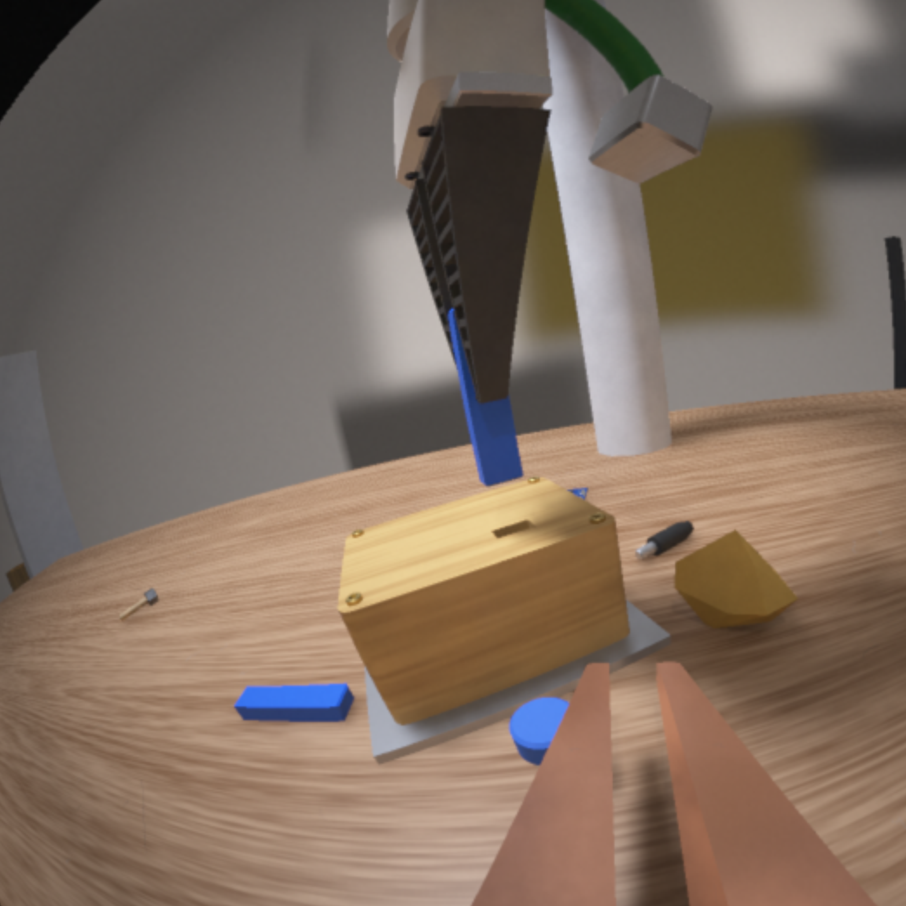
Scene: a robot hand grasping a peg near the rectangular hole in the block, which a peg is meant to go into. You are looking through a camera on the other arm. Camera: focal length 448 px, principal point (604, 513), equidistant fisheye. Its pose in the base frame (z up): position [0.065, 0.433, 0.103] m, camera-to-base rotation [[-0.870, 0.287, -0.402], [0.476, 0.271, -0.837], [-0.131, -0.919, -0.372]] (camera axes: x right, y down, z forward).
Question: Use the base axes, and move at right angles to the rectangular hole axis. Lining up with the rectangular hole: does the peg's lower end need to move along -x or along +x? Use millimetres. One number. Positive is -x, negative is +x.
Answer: 0.2
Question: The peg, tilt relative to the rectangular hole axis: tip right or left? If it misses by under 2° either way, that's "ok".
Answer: ok
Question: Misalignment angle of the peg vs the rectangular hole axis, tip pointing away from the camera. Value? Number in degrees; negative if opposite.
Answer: 0.0
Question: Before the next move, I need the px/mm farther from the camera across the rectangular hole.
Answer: 1.1
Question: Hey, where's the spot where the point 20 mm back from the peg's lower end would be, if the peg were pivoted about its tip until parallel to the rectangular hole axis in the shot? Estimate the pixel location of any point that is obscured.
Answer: (489, 419)
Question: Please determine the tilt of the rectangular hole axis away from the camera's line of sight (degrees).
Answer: 68.4°
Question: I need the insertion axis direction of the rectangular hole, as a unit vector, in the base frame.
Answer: [0.00, 0.00, -1.00]
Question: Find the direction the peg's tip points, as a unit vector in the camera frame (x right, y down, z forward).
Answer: [0.13, 0.92, 0.37]
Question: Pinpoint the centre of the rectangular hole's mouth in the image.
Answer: (513, 528)
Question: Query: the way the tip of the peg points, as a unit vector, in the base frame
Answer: [0.00, 0.00, -1.00]
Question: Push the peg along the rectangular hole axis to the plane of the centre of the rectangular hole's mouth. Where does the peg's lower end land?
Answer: (512, 529)
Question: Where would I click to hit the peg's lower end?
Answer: (502, 480)
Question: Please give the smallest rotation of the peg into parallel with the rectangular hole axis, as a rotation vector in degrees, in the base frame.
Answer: [0, 0, 0]
